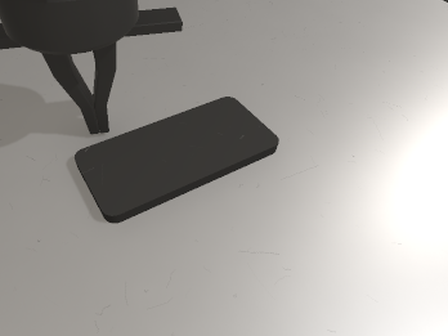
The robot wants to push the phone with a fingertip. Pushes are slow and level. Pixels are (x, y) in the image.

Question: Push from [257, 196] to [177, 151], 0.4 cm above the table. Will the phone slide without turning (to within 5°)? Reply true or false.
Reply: true
